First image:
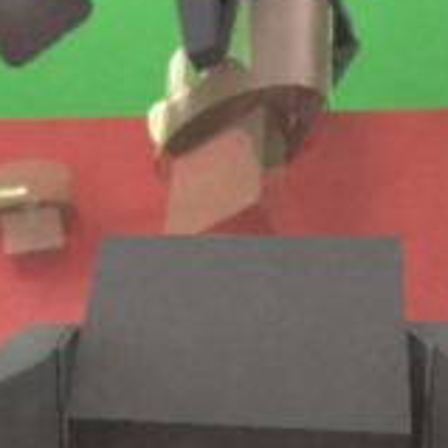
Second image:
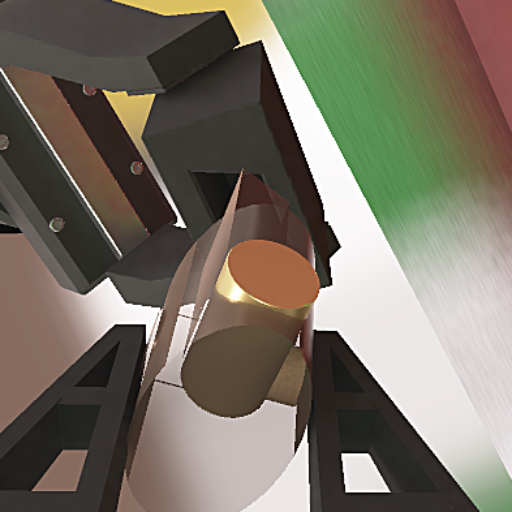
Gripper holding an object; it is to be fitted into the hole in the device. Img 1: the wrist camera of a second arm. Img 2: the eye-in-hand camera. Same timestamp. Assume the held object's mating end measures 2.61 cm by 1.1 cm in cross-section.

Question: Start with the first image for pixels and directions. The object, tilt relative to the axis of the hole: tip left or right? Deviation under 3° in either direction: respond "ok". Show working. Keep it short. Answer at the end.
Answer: Tip at [227, 239]
50 mm back along its center line: [245, 56]
If it were straight, that would be at [245, 69]
The difference has a component of 1.6 px left
At about 4.45 px/mm, that's 1.6 / 4.45 = 0.4 mm
Its rear end leans asin(0.4 / 50) = 0° that way
=> ok
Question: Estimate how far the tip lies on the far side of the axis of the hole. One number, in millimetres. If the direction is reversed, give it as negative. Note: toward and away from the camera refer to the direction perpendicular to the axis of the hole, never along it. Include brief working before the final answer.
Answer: The first image: tip at [227, 239], hole at [254, 280]
The second image: tip at [249, 225], hole at [246, 219]
Let g be the gap along the axis, d the offset away from the first image's camera, and s the offset to the right in the first image
s ≈ -5.7 mm
In the first image it looks 7.6 mm out along the axis: 0.8 g - 0.6 d - 0.01 s = 7.6
In the second image it looks 0.5 mm across the axis (right is positive): 0.87 d + 0.49 s = 0.5
Solving: g = 12.3 mm, d = 3.8 mm
=> 3.8
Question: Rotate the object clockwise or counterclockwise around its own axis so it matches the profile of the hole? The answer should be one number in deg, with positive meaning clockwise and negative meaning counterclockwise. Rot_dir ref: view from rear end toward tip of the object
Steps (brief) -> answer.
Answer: Across its tip, its midline runs from [209, 226] to [246, 251]
Matched to the hole, that would run from [225, 223] to [229, 254]
So it's rolled about 39° clockwise
=> -39
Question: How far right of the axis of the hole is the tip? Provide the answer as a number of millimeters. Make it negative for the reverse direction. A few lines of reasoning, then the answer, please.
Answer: Tip at [227, 239], hole at [254, 280]
Gap along the axis ≈ 12.3 mm
Pushed straight in, it lands at [222, 290]
Its miss has a component of 31.2 px left
Scale that way ≈ 5.46 px/mm
Offset = 31.2 / 5.46 = 5.7 mm
=> -5.7
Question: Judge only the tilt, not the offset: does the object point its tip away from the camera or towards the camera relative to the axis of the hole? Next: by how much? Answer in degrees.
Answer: 4° away
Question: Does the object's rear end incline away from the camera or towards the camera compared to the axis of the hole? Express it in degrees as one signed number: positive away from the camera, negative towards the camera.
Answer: -4
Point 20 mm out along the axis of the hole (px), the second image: [243, 275]
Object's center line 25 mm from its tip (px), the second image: [235, 309]
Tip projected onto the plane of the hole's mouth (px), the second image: [250, 193]
